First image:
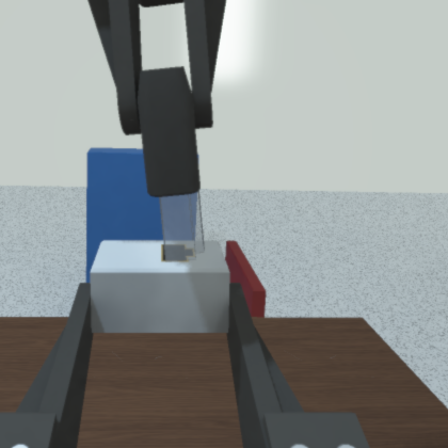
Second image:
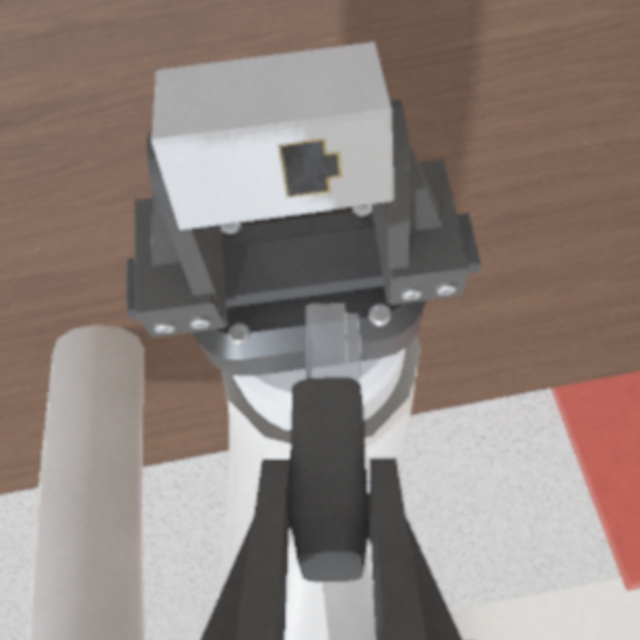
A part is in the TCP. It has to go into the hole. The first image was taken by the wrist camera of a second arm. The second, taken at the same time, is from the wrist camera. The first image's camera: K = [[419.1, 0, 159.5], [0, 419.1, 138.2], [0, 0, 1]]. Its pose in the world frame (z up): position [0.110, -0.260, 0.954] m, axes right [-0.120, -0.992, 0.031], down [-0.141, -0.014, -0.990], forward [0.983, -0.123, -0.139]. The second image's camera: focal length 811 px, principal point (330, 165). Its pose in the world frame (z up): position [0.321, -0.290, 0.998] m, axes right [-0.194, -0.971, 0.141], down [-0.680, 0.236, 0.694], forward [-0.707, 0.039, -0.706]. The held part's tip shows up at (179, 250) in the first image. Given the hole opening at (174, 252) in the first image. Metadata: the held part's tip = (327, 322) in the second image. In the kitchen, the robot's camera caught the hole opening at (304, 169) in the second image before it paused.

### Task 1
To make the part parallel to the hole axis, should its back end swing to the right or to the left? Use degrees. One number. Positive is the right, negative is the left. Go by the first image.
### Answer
6

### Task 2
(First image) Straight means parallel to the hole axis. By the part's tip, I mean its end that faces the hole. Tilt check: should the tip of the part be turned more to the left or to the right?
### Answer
left
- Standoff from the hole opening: 11.9 mm
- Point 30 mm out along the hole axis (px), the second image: (323, 320)
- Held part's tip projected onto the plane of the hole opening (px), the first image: (179, 299)
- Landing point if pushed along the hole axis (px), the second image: (321, 269)
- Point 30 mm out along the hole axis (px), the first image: (174, 152)
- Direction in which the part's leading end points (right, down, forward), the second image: [-0.01, -0.71, 0.71]

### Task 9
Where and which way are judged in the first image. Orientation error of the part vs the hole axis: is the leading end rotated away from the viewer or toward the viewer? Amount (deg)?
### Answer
0 degrees
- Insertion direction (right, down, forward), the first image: [0.00, 0.99, 0.14]

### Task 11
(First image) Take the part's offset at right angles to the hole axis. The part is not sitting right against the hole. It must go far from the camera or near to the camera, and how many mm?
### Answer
Far from the camera, by 27.0 mm.
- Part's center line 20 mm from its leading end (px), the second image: (328, 427)
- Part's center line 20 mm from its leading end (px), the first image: (171, 165)

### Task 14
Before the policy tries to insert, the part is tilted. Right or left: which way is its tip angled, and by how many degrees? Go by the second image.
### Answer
Right, 6 degrees
